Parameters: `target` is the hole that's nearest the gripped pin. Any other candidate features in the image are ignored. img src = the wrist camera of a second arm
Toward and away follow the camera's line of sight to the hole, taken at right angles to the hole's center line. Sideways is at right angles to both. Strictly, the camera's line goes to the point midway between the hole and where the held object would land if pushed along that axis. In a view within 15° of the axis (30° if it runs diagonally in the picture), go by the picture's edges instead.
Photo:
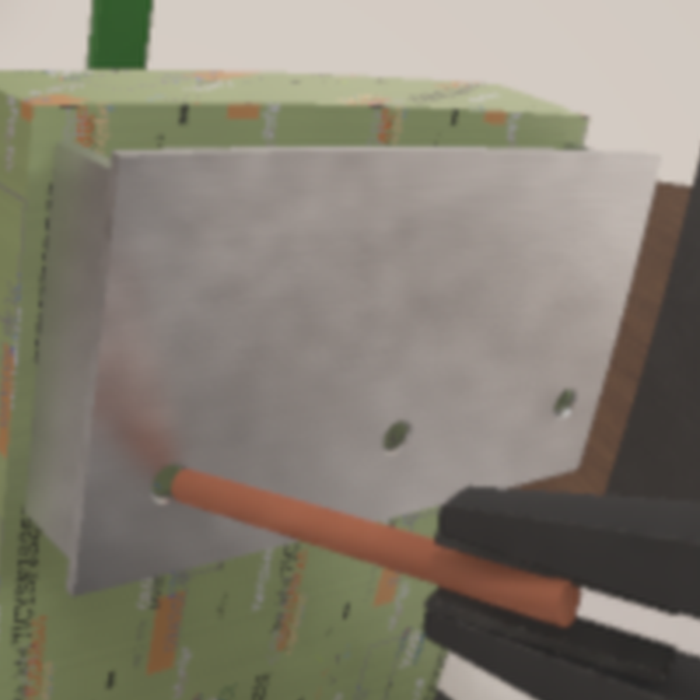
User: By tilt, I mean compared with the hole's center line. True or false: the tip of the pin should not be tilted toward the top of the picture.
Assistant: False
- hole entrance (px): (170, 483)
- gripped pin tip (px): (185, 486)
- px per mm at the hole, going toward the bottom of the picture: 6.1
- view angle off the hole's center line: 45.4°
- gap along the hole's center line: 2.7 mm
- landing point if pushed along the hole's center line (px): (176, 478)
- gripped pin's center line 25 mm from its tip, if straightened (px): (277, 565)
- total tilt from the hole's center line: 17.1°
